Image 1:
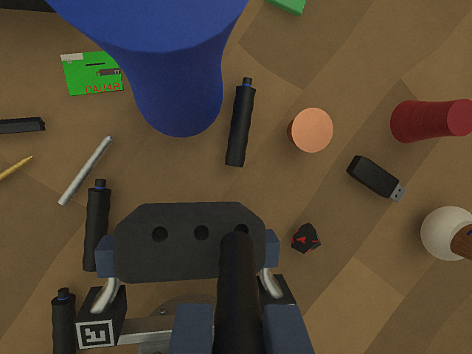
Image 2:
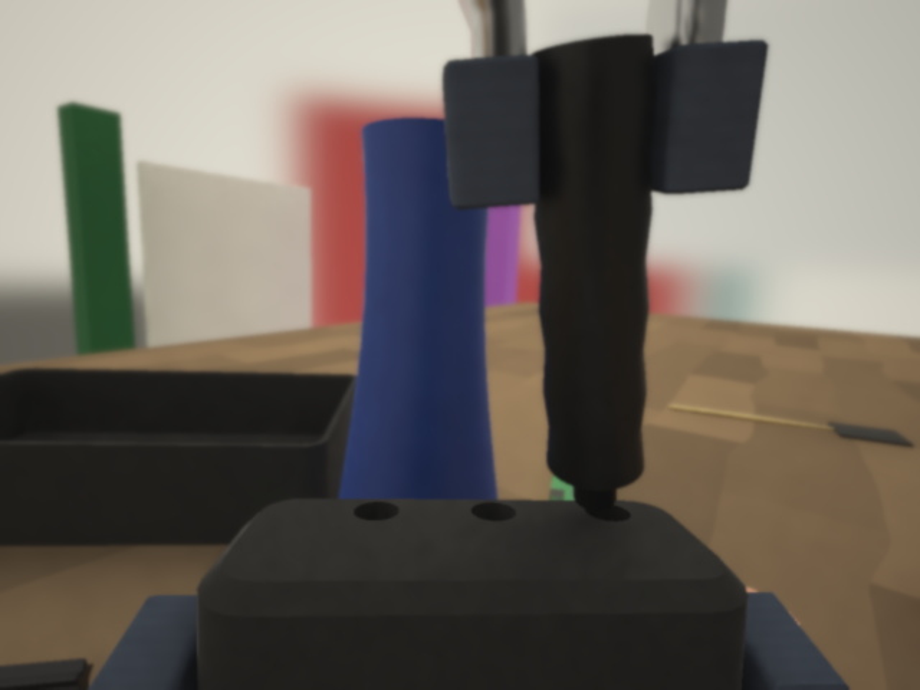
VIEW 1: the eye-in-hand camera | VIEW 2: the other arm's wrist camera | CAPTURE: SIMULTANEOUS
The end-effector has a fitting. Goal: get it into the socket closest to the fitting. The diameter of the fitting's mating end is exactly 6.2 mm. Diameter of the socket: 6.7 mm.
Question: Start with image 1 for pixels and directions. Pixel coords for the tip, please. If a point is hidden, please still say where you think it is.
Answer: (236, 236)
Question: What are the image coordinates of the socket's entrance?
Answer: (241, 231)
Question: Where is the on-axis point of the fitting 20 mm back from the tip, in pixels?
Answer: (237, 267)
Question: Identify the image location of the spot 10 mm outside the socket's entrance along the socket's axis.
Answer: (246, 237)
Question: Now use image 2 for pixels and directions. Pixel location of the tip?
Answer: (594, 497)
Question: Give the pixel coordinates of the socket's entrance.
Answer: (607, 511)
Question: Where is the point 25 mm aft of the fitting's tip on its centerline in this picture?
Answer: (592, 341)
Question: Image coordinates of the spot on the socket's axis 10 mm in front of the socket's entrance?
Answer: (610, 446)
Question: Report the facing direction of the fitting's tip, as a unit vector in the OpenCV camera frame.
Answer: [0.11, 0.92, 0.37]
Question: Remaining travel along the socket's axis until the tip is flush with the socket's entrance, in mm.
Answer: 2.8 mm
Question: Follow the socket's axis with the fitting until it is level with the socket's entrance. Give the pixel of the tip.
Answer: (593, 515)
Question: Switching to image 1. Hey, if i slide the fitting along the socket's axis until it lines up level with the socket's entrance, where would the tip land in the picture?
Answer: (235, 234)
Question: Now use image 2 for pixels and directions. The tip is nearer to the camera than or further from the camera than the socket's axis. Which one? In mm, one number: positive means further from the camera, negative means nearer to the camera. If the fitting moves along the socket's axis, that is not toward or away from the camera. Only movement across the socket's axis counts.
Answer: -2.2
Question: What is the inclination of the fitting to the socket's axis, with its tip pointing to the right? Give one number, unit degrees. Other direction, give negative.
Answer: 3
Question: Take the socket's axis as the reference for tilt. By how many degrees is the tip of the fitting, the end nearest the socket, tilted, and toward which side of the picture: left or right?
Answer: 3° to the right
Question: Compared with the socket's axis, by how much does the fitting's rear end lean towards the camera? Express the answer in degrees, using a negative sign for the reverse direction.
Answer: 19
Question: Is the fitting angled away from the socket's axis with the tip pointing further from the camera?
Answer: yes
